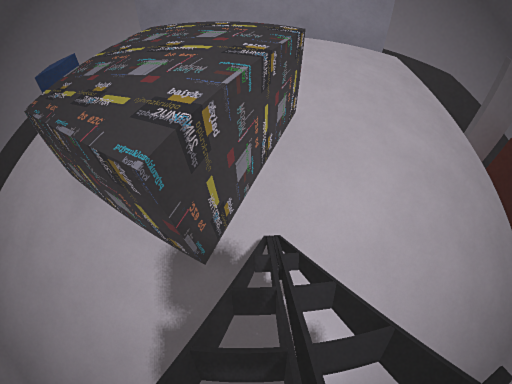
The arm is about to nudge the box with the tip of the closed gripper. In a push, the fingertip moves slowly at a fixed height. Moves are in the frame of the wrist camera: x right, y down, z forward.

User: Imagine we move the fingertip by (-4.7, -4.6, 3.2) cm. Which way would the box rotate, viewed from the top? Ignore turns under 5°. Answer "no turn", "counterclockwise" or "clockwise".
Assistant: no turn

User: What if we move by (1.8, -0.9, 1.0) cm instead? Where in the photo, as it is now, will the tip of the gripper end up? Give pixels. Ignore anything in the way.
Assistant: (297, 222)

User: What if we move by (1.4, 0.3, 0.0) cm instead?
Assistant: (295, 244)

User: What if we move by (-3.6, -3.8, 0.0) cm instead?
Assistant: (210, 176)
